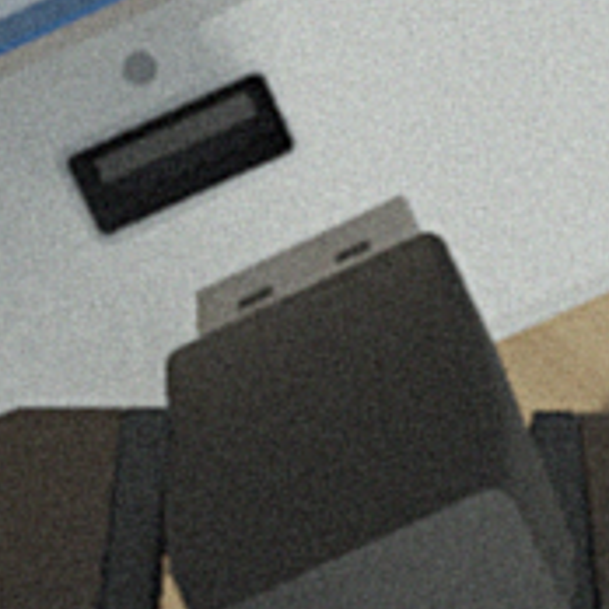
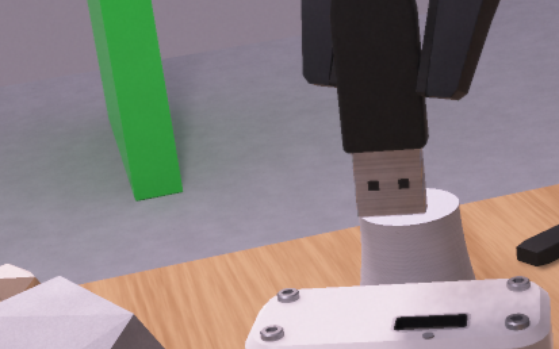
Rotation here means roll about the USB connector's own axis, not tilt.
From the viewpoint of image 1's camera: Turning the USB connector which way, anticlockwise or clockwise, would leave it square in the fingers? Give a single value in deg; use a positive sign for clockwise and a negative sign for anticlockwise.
26
